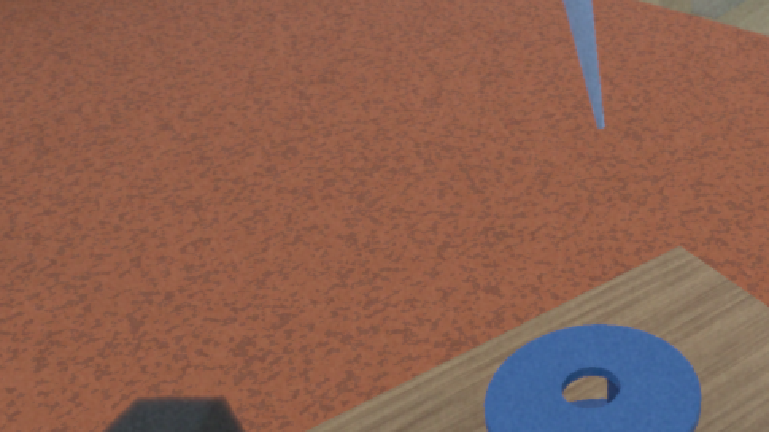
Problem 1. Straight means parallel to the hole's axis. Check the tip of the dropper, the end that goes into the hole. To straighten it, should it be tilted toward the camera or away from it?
Toward the camera
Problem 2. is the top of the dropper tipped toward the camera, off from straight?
yes
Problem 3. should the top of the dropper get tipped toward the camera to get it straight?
no
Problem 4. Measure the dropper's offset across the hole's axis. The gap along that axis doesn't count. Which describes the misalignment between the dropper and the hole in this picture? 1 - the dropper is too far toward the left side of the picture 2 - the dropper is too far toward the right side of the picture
2
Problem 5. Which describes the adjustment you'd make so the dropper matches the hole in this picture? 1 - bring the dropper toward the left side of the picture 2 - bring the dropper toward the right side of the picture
1
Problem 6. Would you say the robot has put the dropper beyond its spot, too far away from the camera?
Yes
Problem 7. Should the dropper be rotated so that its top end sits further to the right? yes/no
yes
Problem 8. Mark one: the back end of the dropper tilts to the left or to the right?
left
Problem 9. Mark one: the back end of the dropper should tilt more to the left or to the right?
right
